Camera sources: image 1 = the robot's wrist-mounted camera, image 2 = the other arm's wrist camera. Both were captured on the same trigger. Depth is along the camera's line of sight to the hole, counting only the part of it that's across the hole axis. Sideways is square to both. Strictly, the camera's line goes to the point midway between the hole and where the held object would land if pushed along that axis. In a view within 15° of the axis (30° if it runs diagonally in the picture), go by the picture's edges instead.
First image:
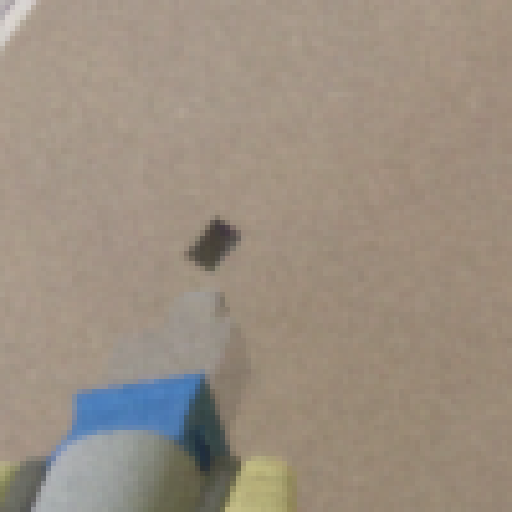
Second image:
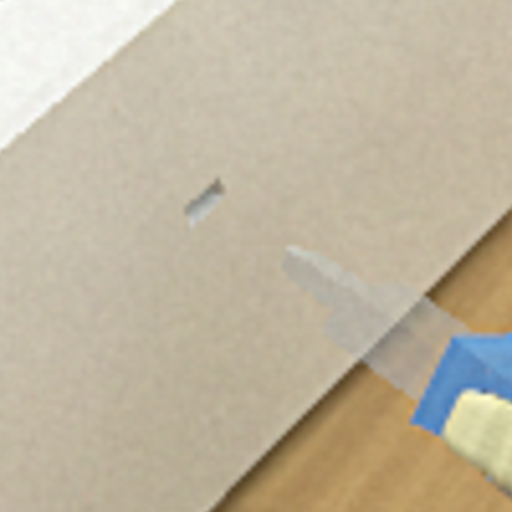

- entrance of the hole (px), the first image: [214, 245]
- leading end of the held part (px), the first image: [204, 297]
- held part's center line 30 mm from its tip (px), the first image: [138, 475]
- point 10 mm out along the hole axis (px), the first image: [197, 285]
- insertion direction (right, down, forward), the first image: [0.00, -0.34, 0.94]
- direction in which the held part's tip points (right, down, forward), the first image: [0.03, -0.44, 0.90]
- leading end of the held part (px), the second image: [291, 256]
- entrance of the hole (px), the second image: [205, 202]
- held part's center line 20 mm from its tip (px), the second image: [439, 361]
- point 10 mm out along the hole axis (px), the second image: [281, 243]
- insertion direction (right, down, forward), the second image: [-0.78, -0.42, 0.46]
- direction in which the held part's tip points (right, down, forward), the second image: [-0.72, -0.51, 0.47]
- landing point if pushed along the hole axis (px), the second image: [206, 209]
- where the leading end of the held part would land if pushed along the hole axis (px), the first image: [224, 252]
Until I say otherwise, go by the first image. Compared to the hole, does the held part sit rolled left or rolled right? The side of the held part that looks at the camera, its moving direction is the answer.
right
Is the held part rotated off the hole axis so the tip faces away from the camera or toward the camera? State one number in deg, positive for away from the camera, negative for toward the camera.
-6
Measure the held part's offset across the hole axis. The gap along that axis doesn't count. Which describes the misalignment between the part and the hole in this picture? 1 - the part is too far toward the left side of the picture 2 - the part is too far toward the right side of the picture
2
